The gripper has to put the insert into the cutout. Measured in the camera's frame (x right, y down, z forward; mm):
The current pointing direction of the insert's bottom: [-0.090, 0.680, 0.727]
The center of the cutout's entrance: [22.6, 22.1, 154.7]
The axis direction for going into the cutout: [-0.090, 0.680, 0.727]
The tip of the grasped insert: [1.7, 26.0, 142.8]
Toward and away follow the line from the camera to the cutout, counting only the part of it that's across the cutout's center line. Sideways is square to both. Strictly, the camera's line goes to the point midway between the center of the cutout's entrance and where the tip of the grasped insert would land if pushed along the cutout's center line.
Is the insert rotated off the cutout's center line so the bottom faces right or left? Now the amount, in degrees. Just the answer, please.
0°

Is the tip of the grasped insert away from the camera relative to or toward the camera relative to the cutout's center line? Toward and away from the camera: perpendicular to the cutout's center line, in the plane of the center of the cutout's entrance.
Toward

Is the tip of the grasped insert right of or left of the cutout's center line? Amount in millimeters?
Left, 18 mm
